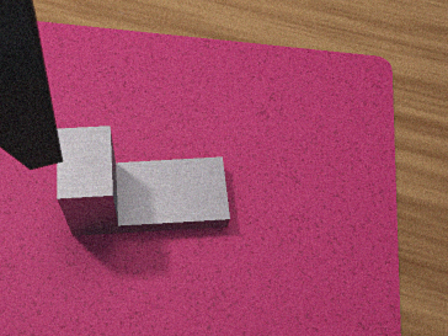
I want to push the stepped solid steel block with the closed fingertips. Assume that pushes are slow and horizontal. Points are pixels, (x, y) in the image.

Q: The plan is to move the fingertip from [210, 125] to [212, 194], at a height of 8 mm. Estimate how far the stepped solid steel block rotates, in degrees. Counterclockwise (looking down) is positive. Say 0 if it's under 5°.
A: -24

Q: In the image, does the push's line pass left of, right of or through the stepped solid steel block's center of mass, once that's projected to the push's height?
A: Right of it
